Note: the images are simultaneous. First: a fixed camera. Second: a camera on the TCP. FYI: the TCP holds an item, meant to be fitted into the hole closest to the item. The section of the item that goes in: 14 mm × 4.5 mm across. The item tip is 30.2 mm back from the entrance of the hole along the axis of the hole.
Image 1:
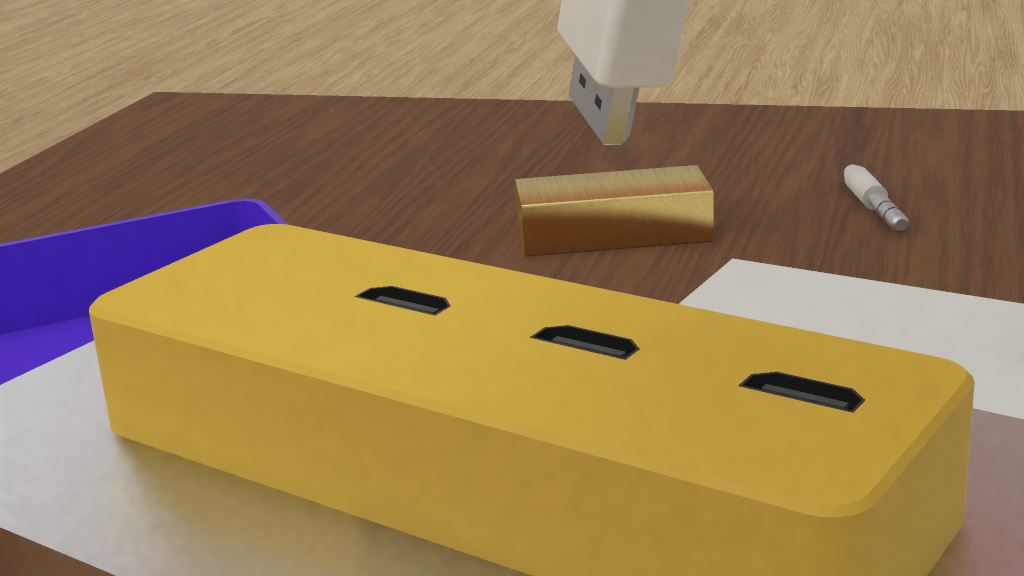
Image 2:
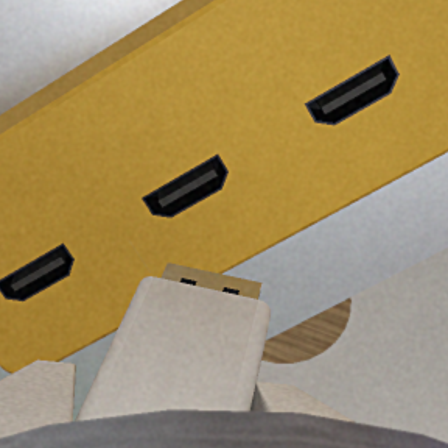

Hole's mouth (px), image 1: (588,340)
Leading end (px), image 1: (600,120)
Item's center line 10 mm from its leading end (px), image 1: (614,51)
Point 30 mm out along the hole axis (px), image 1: (579,131)
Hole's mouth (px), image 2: (187,189)
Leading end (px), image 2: (212,284)
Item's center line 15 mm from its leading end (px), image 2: (193,341)
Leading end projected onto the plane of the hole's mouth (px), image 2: (199,212)
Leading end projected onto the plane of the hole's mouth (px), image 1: (607,328)
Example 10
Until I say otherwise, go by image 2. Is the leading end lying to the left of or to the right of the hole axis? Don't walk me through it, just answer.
Right
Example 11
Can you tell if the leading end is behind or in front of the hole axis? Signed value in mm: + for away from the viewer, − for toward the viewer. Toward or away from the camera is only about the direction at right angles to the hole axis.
5
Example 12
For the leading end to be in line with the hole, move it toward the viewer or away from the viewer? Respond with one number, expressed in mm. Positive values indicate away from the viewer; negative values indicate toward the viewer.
-5
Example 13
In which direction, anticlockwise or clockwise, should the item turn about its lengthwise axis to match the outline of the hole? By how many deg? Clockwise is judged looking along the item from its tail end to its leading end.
37.9° anticlockwise
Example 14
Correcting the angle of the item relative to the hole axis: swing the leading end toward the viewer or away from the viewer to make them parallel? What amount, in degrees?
3.5° away
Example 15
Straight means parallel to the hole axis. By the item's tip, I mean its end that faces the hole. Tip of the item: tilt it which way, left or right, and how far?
14.8° to the left
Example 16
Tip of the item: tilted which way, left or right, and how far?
14.8° to the right
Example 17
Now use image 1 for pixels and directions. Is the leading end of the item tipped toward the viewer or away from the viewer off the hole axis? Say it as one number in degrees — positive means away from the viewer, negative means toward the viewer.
10.0
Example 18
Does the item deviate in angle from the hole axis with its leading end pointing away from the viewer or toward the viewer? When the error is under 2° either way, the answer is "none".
Away
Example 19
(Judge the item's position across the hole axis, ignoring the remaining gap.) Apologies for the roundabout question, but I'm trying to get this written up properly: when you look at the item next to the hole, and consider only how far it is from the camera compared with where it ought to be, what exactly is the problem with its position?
It's too far from the camera
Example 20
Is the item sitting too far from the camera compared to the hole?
Yes
